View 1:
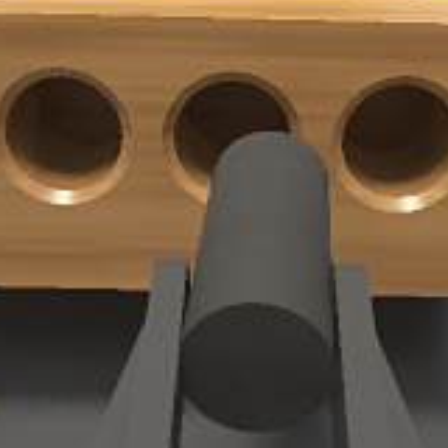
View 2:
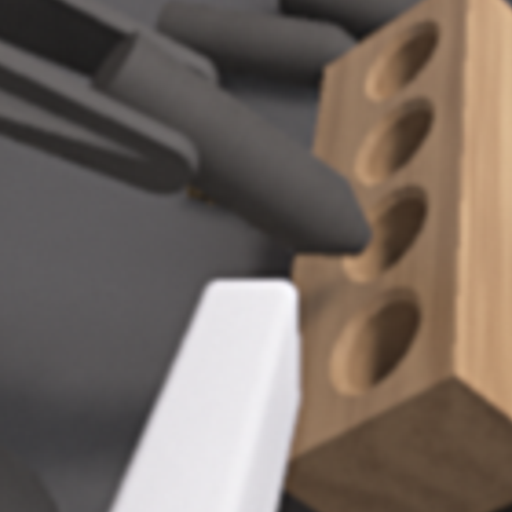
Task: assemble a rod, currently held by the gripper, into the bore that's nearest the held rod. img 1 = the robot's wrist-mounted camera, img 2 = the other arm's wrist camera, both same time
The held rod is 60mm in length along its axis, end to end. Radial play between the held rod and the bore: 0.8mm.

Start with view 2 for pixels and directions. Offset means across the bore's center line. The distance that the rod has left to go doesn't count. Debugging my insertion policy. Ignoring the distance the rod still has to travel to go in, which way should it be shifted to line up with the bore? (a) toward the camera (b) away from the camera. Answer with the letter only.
b
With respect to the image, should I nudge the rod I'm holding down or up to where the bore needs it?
up
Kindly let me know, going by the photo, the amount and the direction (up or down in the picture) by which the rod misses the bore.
Down, 5 mm
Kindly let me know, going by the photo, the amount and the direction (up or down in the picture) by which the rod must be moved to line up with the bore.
Up, 5 mm
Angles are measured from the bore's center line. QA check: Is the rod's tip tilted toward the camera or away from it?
The tip is tilted 6.2° toward the camera.
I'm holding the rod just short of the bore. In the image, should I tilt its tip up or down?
Down
